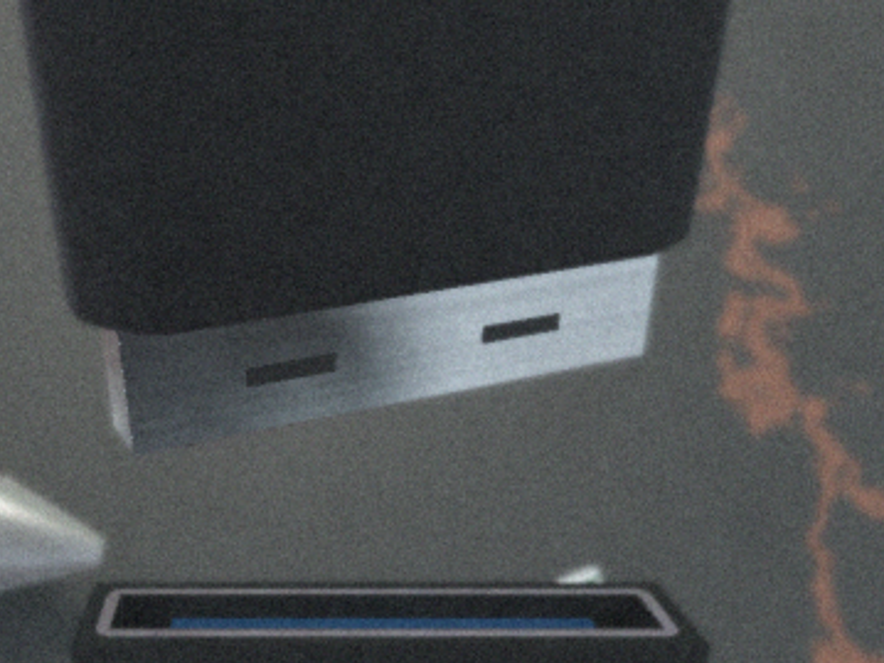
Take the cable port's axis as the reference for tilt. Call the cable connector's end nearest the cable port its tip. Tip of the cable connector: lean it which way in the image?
Left

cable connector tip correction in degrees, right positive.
-1.6

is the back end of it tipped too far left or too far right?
left

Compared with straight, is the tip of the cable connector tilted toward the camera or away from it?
The tip is tilted 7.8° away from the camera.

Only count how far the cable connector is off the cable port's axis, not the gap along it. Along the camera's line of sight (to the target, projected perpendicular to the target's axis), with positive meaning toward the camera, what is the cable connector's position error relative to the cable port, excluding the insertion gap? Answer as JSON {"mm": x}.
{"mm": -3.6}

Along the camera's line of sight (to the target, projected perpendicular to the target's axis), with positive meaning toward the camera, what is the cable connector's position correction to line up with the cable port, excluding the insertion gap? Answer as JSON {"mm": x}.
{"mm": 3.6}

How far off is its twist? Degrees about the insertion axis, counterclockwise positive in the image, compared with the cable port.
+21.1
